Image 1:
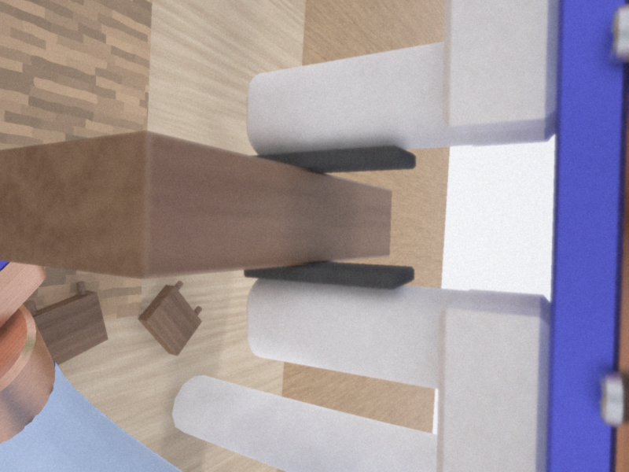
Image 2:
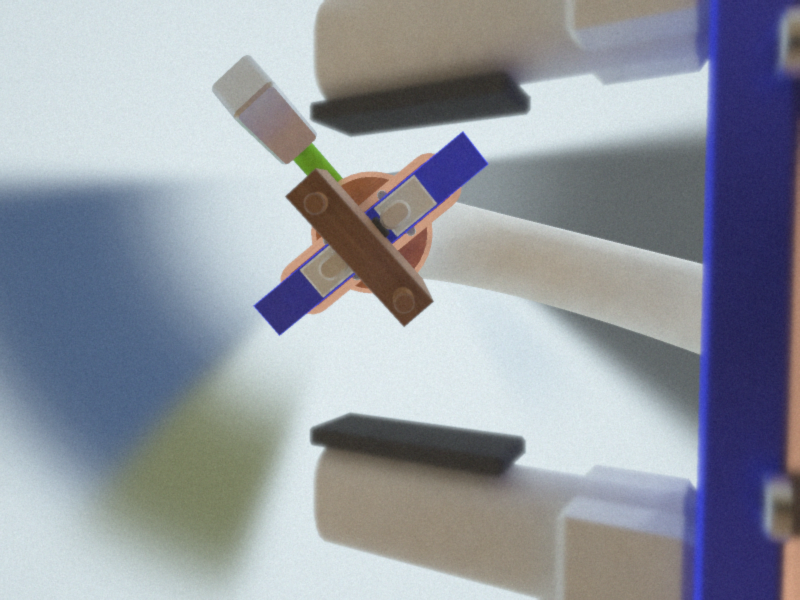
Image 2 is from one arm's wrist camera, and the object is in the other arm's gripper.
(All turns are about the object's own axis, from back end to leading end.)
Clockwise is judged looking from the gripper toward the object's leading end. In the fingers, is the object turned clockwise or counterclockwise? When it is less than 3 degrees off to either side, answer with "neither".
neither

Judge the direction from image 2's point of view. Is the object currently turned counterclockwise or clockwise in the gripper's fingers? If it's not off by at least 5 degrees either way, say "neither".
neither

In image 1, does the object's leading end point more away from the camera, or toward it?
away

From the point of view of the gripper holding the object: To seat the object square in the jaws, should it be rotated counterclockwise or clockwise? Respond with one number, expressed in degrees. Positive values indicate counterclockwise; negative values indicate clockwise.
2
